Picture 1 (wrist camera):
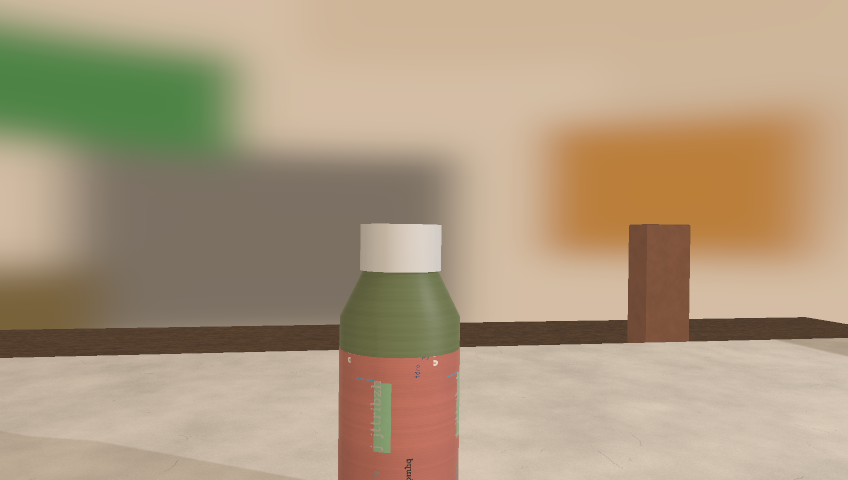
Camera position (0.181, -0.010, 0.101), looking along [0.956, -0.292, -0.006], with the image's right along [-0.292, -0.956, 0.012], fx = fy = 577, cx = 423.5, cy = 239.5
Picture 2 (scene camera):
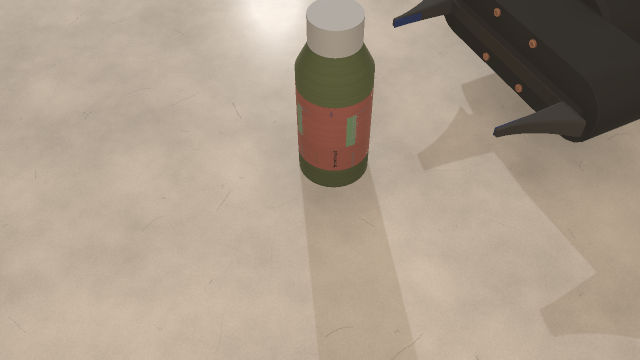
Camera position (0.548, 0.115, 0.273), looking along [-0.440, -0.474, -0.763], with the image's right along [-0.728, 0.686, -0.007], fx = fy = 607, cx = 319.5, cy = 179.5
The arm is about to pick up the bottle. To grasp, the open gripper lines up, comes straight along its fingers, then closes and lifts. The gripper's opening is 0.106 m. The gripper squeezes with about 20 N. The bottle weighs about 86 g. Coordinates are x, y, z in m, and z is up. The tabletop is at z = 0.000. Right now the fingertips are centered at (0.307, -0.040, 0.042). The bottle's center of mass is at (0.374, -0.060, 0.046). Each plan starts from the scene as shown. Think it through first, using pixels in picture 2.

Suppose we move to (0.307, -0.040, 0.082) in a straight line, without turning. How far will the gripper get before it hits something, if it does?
Path of the gripper's tip: (439, 73) to (450, 14)
Height above the table: 0.042 m to 0.082 m
Nothing is in the way.
Answer: All the way

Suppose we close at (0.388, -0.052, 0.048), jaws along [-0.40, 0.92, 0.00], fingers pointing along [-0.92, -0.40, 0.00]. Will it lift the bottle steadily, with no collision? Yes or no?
Open fingertips: (238, 95) and (423, 149)
Their height above the table: 0.048 m
Way in: clear.
The fingers overlap it by 0.005 m from their tips.
They meet a corner or a slope.
That's too steep for friction to hold.
Answer: No

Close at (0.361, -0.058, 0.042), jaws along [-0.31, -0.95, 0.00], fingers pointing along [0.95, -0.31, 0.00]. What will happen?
Open fingertips: (315, 48) and (402, 164)
Their height above the table: 0.042 m
Way in: clear.
The fingers overlap it by 0.007 m from their tips.
They meet a corner or a slope.
That's too steep for friction to hold.
Answer: It slips out as the fingers close.

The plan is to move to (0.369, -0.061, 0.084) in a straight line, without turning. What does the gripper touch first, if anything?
Path of the gripper's tip: (439, 73) to (342, 43)
Height above the table: 0.042 m to 0.084 m
Nothing is in the way.
Answer: Nothing
